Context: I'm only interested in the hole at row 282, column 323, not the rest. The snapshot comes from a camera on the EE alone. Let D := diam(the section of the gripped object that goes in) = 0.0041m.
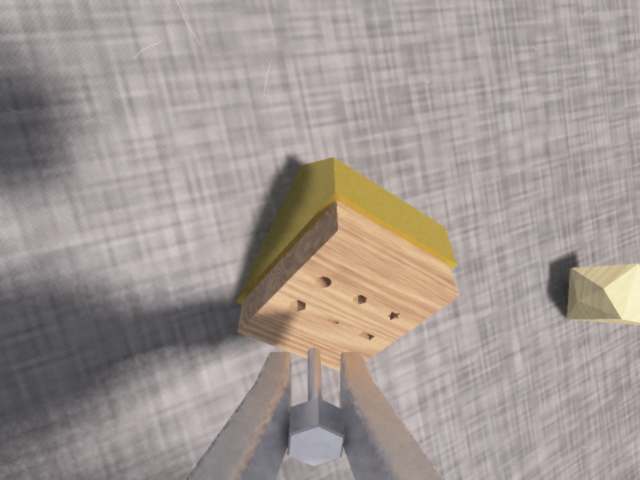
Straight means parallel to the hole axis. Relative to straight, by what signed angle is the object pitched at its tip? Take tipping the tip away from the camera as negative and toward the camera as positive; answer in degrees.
-14.9°
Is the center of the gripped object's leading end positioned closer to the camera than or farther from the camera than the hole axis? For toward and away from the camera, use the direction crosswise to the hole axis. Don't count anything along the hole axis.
farther
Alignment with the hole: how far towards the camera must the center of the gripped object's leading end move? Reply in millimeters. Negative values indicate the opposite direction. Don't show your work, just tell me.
9.6
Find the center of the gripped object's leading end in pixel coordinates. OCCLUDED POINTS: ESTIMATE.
(313, 352)
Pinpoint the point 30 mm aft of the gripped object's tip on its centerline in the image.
(315, 436)
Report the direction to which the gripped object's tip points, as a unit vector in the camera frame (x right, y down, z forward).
[-0.03, -0.47, 0.88]
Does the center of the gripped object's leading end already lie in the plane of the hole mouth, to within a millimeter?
no
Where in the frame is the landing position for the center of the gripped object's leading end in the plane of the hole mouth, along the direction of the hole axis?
(314, 300)
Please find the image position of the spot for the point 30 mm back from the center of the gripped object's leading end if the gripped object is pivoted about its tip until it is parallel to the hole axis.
(313, 453)
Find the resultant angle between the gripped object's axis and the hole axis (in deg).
14.9°
